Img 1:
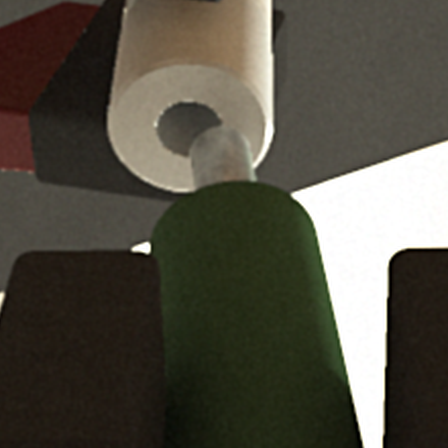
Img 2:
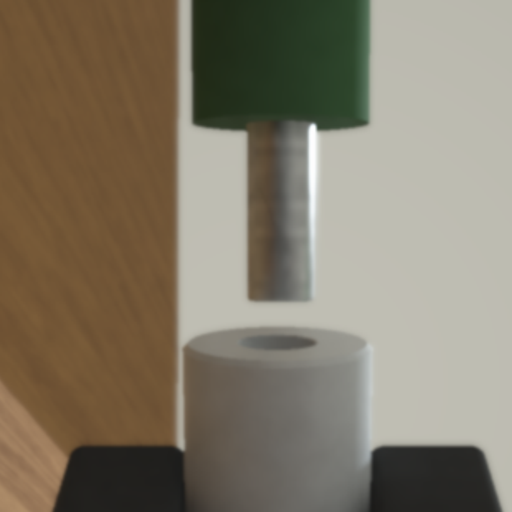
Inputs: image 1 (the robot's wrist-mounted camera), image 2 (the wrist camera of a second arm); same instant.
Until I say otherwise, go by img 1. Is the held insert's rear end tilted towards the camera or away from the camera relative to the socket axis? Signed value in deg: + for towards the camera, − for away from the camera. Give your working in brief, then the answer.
If it were straight, the held insert would be seen about 36° from end-on
It's seen about 36° from end-on
Its rear end leans 36 - 36 = 0°
Final answer: 0

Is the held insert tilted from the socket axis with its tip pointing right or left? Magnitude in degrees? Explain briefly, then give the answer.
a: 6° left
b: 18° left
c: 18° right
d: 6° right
Tip at (220, 150)
20 mm back along its center line: (244, 321)
If it were straight, that would be at (212, 323)
The difference has a component of 31.3 px right
At about 14.76 px/mm, that's 31.3 / 14.76 = 2.1 mm
Its rear end leans asin(2.1 / 20) = 6° that way, so its tip points left
Final answer: a
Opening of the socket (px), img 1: (189, 129)
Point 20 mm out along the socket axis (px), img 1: (177, 296)
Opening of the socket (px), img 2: (277, 342)
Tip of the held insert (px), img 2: (280, 300)
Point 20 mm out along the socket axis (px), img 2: (277, 41)
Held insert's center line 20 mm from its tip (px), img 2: (280, 9)
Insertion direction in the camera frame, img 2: [0.00, 0.97, 0.23]
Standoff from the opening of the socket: 2.5 mm
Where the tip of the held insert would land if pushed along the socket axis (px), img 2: (280, 335)
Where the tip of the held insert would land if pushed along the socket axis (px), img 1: (220, 131)

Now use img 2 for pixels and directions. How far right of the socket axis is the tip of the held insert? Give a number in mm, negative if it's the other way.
+0.2
